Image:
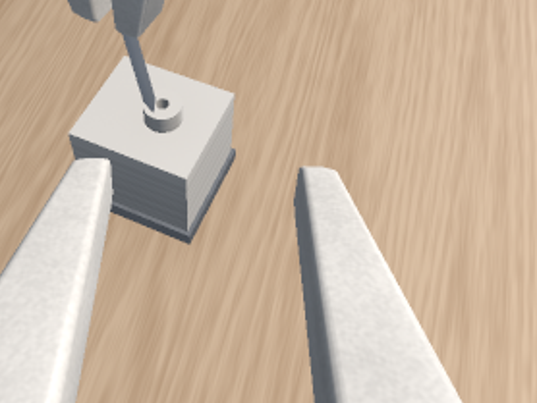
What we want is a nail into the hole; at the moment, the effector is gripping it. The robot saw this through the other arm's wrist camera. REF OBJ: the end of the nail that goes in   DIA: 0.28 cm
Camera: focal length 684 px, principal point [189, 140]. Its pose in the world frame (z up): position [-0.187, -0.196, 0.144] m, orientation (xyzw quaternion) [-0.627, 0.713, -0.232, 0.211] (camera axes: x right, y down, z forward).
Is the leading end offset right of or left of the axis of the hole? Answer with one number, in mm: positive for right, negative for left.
-2

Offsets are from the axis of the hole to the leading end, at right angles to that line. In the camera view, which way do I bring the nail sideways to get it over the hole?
To the right

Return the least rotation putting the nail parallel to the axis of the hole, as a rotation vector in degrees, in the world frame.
[8, -3, 0]

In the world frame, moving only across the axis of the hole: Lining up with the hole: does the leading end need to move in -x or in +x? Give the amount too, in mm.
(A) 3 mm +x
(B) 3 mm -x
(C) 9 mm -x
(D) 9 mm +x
A

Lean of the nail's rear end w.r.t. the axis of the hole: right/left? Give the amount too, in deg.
left, 8°

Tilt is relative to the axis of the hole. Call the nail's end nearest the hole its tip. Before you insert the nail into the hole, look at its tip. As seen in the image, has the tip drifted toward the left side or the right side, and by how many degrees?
The right side, 8 degrees

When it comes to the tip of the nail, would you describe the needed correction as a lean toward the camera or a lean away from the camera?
Away

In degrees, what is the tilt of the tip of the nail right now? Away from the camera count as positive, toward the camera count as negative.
-3°

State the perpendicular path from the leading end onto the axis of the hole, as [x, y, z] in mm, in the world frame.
[3.5, -2.4, 0.0]
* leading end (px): [153, 111]
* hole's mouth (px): [162, 104]
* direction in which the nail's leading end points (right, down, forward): [0.16, 0.62, 0.77]
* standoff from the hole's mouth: 2 mm
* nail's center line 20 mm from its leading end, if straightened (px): [147, 49]
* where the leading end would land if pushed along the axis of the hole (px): [153, 116]
